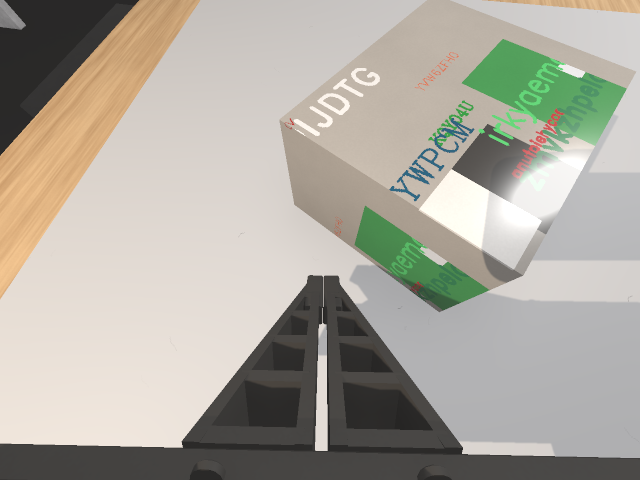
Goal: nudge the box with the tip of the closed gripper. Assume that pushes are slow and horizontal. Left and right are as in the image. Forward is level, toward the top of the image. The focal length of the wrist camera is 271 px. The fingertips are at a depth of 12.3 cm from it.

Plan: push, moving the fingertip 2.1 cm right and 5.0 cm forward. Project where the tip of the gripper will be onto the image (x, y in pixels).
(361, 191)

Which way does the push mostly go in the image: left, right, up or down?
up

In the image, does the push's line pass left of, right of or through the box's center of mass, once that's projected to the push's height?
Left of it

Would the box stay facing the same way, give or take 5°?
No.

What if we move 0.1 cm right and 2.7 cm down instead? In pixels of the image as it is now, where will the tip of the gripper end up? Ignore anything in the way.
(324, 296)

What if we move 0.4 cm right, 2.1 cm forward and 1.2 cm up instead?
(331, 229)
